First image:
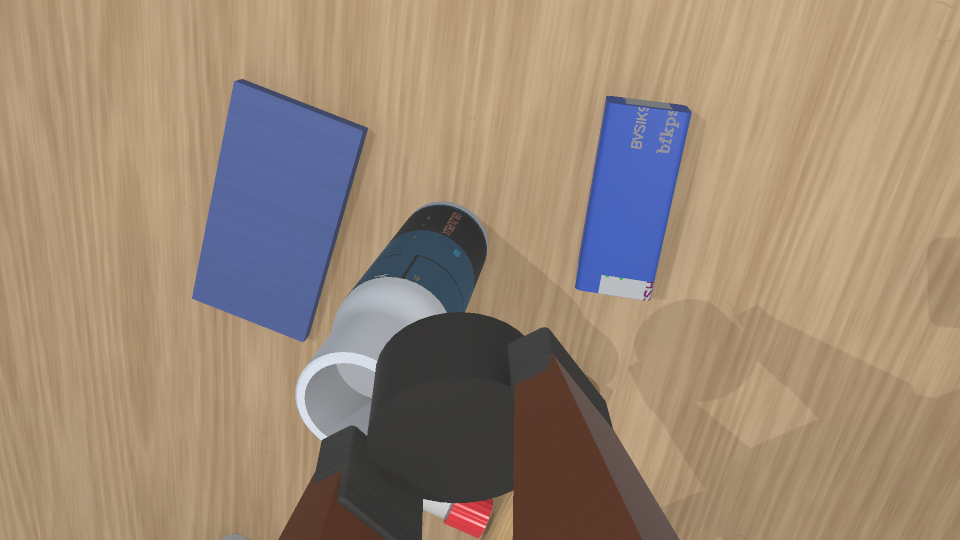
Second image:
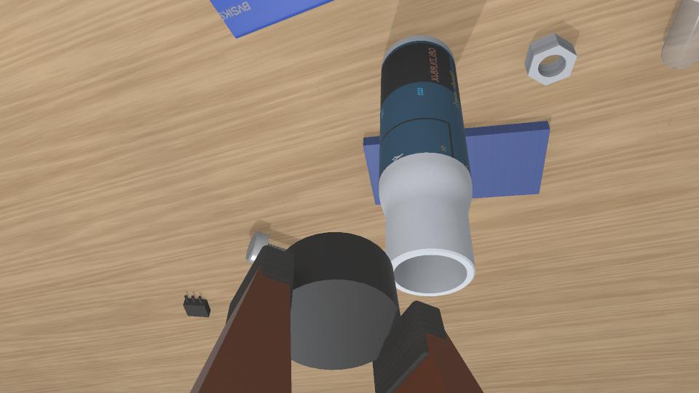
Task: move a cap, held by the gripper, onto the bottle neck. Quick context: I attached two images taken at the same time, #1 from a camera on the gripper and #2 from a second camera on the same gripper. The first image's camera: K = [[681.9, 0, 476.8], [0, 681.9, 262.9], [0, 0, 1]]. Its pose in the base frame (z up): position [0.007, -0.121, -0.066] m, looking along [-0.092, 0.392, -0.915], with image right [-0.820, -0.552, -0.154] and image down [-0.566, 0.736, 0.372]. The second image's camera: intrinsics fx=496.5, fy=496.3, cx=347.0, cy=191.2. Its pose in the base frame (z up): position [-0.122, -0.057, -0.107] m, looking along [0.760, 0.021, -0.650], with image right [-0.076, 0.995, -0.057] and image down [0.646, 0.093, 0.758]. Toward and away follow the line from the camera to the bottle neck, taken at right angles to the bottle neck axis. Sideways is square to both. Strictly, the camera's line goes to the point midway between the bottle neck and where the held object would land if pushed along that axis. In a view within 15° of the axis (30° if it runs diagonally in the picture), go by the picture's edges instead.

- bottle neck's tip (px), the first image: [351, 406]
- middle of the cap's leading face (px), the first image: [458, 376]
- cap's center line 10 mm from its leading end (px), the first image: [459, 417]
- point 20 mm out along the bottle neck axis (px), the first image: [316, 468]
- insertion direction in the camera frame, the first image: [0.15, -0.37, 0.92]
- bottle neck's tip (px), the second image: [429, 275]
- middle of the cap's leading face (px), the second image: [334, 277]
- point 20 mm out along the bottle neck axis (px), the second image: [433, 342]
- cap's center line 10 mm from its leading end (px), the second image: [334, 308]
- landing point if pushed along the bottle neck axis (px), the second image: [337, 243]
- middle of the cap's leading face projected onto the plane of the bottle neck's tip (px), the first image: [468, 347]
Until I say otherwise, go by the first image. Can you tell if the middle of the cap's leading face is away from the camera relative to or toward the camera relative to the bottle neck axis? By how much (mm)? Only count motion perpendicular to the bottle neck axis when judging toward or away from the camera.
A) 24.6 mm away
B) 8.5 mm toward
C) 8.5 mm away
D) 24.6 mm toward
D
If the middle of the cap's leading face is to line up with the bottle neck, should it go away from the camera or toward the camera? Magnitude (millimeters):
away, 24.6 mm
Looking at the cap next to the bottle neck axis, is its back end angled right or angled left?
right
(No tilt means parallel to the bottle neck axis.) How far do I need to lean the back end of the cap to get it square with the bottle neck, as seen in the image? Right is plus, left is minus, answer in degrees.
-14.6°
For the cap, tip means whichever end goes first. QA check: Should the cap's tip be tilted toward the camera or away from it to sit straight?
The tip should be tilted 6.9° away from the camera.
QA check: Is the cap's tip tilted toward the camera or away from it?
The tip is tilted 6.9° toward the camera.
